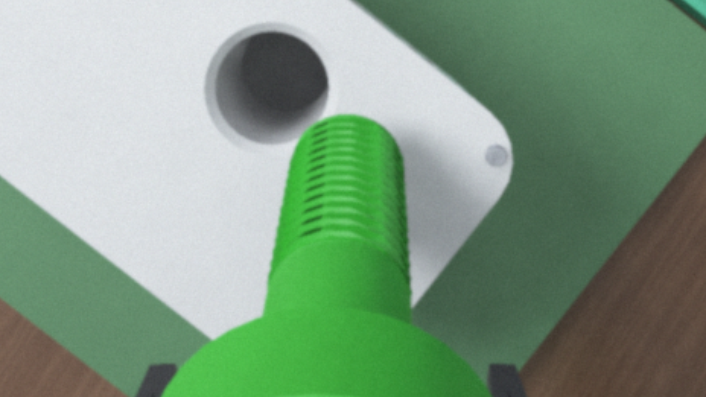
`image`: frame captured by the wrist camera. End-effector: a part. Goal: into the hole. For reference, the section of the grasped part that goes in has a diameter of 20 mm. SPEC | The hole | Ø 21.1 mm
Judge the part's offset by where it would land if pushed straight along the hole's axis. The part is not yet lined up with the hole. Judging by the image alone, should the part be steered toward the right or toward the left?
Toward the left
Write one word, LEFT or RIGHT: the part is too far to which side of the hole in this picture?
RIGHT
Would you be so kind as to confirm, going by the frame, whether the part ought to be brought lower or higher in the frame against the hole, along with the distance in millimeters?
Higher, 12 mm
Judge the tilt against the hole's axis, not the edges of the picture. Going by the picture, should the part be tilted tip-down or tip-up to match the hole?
tip-down
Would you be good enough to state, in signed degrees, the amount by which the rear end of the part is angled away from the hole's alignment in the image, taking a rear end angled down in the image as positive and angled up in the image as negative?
+16°
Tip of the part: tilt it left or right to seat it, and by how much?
Left by 2°
